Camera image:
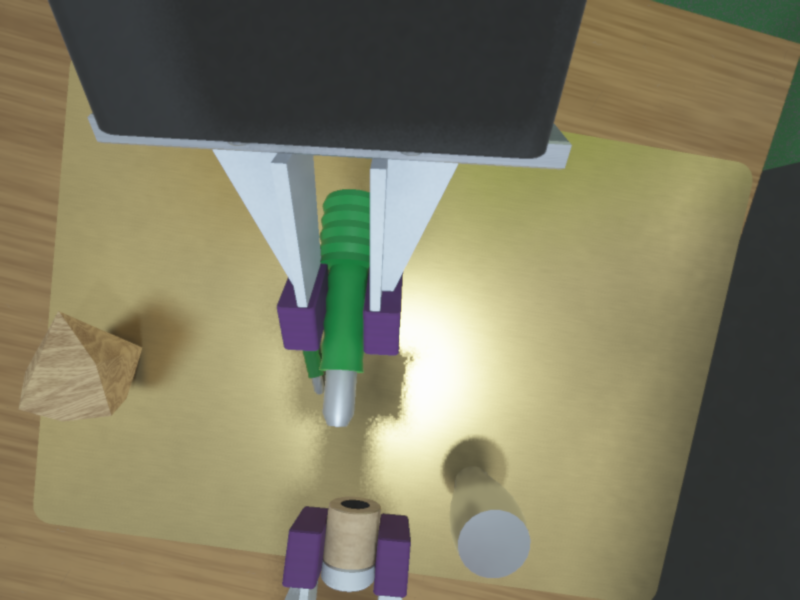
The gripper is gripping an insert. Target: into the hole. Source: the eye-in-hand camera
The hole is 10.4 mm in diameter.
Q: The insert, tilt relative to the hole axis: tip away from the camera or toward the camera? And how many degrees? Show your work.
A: Tip at (337, 425)
50 mm back along its center line: (350, 266)
If it were straight, that would be at (355, 264)
The difference has a component of 2.5 px away from the camera
At about 0.74 px/mm, that's 2.5 / 0.74 = 3.4 mm
Its tail end leans asin(3.4 / 50) = 4° that way, so its tip points toward the camera
Final answer: Toward, 4°

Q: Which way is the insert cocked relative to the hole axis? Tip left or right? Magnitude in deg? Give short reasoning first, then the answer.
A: Tip at (337, 425)
50 mm back along its center line: (350, 266)
If it were straight, that would be at (355, 264)
The difference has a component of 5.5 px left
At about 3.12 px/mm, that's 5.5 / 3.12 = 1.8 mm
Its tail end leans asin(1.8 / 50) = 2° that way, so its tip points right
Final answer: Right, 2°

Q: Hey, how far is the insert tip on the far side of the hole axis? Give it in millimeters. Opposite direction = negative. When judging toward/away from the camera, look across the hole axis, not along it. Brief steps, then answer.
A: Tip at (337, 425), hole at (355, 504)
Gap along the axis ≈ 29.7 mm
Pushed straight in, it lands at (325, 532)
Its miss has a component of 29.6 px toward the camera
Scale that way ≈ 1.1 px/mm
Offset = 29.6 / 1.1 = 26.9 mm
Final answer: -26.9
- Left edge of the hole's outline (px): (340, 503)
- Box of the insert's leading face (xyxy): [327, 424, 347, 426]
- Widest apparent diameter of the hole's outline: 29 px
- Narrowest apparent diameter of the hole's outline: 9 px
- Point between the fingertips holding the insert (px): (346, 325)
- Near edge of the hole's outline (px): (355, 509)
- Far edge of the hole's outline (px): (355, 499)
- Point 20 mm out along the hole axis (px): (361, 445)
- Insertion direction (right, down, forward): [-0.09, 0.98, -0.17]
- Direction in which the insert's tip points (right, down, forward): [-0.05, 0.97, -0.23]
